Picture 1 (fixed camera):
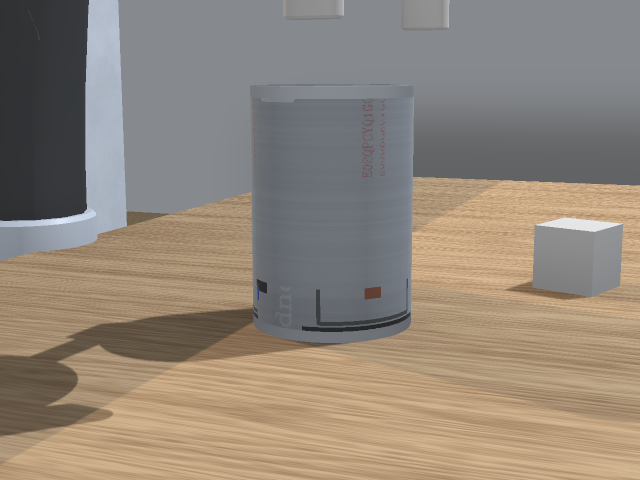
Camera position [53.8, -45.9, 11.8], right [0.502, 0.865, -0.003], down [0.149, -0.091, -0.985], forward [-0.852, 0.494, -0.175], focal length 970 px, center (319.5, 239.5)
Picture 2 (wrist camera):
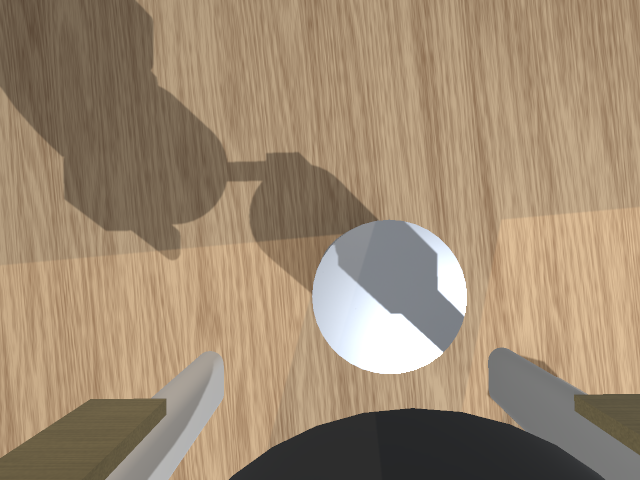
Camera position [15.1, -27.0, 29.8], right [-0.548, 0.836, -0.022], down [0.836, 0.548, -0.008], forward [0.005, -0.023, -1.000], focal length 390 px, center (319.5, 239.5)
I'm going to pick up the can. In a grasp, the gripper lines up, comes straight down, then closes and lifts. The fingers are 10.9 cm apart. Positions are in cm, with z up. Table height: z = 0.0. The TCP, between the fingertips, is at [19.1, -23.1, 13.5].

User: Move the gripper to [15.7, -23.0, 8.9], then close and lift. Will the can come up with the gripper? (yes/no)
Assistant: yes

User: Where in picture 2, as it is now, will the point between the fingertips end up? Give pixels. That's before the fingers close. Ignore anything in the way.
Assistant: [384, 293]

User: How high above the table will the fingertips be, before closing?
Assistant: 8.9 cm

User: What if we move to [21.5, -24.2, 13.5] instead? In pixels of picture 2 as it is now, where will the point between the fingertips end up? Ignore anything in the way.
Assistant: [302, 408]

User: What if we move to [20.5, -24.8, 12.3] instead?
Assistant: [303, 370]

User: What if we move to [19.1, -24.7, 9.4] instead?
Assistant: [323, 331]

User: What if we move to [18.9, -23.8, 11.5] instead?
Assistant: [341, 348]

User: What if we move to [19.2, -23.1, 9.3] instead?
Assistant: [349, 349]

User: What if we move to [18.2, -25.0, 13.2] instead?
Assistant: [328, 328]

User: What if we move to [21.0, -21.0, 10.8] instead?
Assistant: [366, 412]

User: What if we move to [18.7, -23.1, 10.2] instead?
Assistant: [355, 346]
